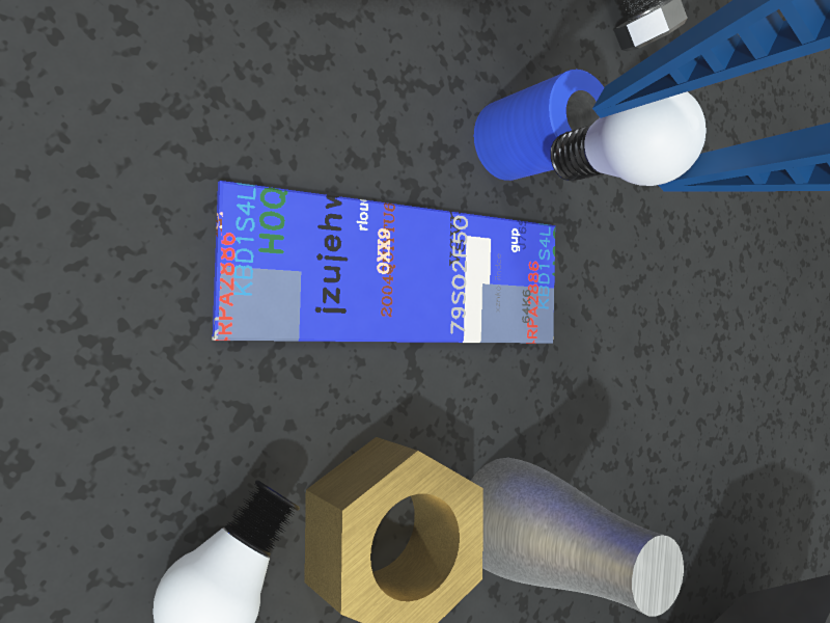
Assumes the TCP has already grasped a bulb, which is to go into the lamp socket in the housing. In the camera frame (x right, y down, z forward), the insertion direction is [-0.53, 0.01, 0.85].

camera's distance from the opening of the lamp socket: 18.3 cm
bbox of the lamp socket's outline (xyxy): [566, 90, 600, 139]
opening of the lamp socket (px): (583, 114)
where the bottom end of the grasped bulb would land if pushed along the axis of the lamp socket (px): (559, 159)
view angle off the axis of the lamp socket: 48°
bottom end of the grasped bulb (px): (567, 157)
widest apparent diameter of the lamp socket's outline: 49 px
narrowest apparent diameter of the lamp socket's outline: 34 px
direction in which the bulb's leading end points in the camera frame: [-0.50, 0.01, 0.87]

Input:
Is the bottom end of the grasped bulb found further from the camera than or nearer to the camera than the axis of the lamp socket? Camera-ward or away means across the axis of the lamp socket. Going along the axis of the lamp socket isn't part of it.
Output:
nearer

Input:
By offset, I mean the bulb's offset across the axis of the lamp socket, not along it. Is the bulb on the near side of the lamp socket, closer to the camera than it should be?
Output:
Yes
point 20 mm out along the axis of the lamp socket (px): (648, 93)

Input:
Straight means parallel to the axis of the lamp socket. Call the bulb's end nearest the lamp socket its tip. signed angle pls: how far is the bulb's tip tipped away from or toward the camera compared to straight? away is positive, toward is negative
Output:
+2°
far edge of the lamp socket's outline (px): (599, 110)
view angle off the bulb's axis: 44°
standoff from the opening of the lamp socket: 2.8 mm
